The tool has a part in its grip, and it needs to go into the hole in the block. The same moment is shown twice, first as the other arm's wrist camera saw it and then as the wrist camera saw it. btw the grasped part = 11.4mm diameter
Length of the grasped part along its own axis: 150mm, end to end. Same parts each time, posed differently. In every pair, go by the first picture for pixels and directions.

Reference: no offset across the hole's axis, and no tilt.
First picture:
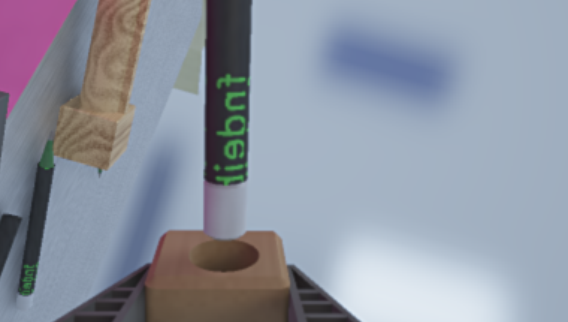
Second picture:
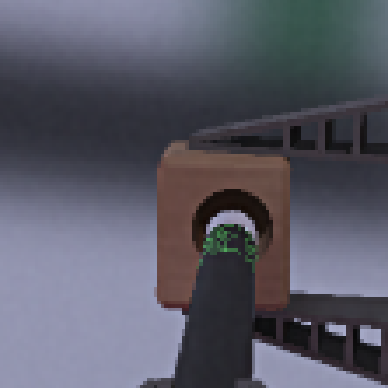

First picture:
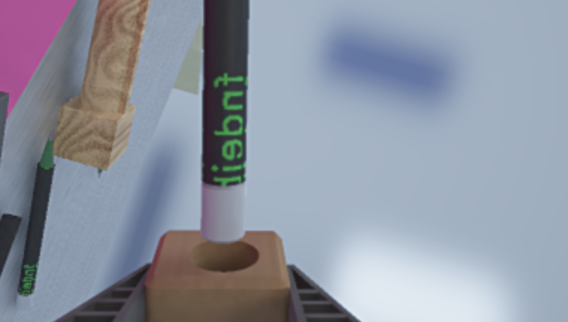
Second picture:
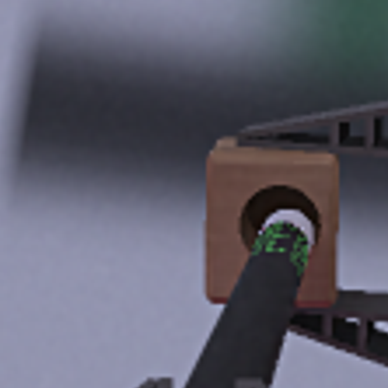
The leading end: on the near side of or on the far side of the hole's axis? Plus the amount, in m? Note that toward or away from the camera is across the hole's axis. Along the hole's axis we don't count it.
near side, 0.002 m
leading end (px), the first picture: (222, 236)
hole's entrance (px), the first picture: (224, 254)
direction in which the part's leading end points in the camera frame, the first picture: [-0.02, 0.99, 0.11]

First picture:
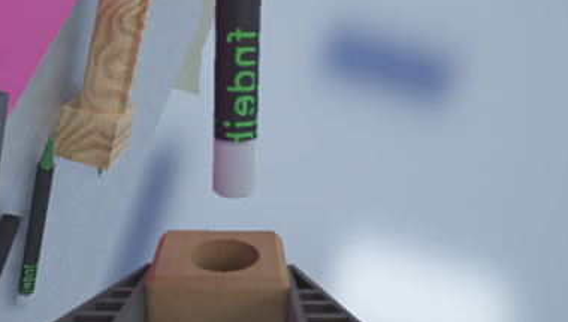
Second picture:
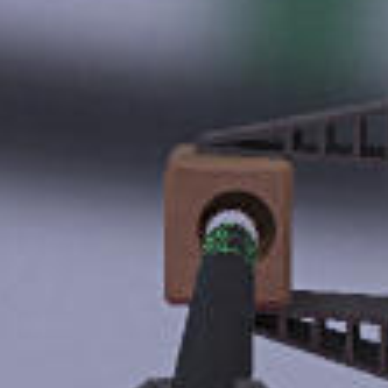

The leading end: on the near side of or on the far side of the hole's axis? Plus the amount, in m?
far side, 0.001 m
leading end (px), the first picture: (234, 192)
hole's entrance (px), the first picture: (224, 254)
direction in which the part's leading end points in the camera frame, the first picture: [-0.03, 0.99, 0.16]

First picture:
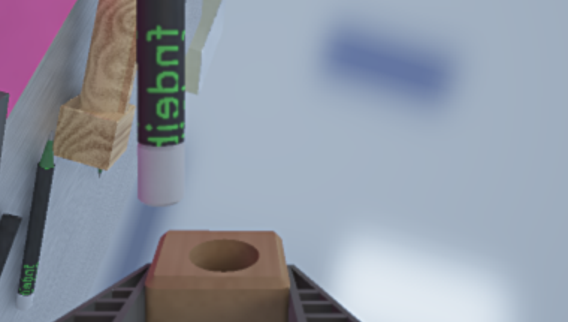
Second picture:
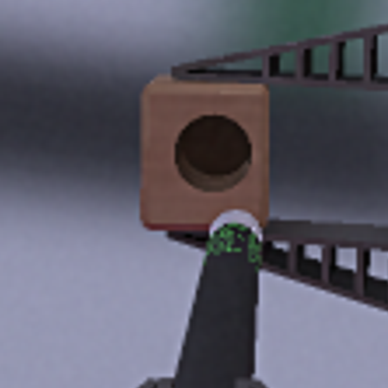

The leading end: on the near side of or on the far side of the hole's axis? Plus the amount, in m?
near side, 0.005 m
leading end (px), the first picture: (161, 199)
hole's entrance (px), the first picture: (224, 254)
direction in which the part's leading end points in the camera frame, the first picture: [-0.03, 0.99, 0.15]
